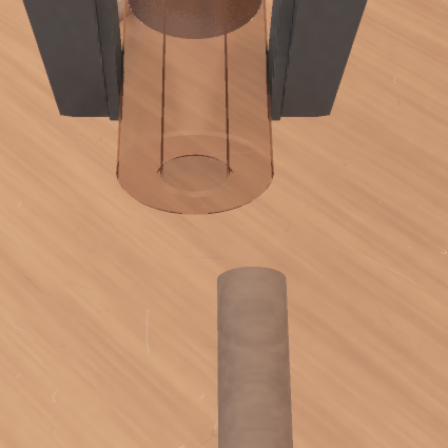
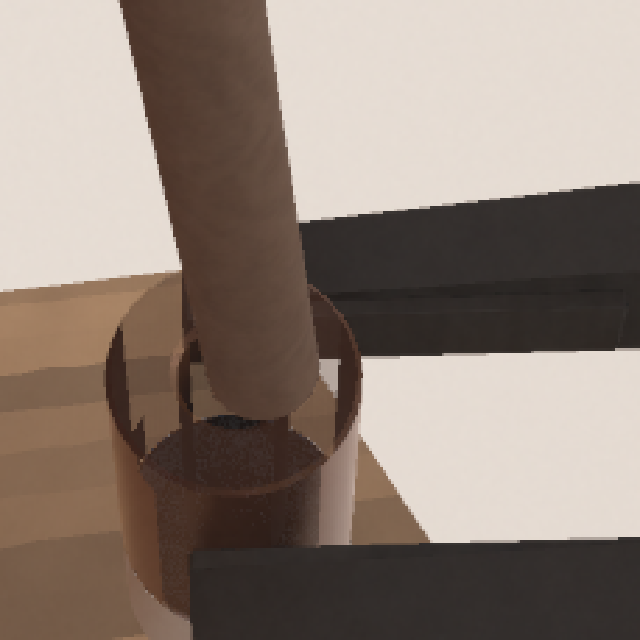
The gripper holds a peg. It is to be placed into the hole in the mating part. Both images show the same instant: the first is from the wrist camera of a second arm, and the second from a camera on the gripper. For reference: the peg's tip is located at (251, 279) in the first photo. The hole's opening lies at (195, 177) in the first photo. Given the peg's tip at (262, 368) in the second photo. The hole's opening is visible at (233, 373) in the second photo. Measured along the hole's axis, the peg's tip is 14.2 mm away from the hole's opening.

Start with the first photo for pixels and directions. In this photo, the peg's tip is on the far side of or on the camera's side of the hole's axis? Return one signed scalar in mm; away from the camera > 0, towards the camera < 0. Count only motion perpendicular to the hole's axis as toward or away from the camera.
-2

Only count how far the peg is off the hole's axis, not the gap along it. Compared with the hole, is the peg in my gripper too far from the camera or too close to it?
It's too close to the camera.
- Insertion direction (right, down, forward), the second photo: [0.05, 0.54, 0.84]

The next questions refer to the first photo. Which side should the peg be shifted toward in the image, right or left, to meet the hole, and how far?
Left, 6 mm

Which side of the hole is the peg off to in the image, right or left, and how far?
Right, 6 mm
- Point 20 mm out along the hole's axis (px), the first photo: (195, 336)
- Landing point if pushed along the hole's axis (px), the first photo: (248, 168)
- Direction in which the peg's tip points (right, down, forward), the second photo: [0.13, 0.54, 0.83]
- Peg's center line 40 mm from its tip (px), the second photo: (203, 59)

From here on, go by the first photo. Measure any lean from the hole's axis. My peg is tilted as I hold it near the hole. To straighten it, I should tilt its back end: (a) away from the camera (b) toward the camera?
b

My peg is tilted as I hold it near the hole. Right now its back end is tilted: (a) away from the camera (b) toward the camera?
a
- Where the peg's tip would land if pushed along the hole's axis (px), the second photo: (262, 452)
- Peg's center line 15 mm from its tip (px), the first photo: (254, 418)

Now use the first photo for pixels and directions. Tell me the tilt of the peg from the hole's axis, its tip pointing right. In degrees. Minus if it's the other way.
0

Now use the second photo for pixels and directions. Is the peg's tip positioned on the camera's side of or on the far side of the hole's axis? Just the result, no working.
Camera's side

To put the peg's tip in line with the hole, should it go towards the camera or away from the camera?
Away
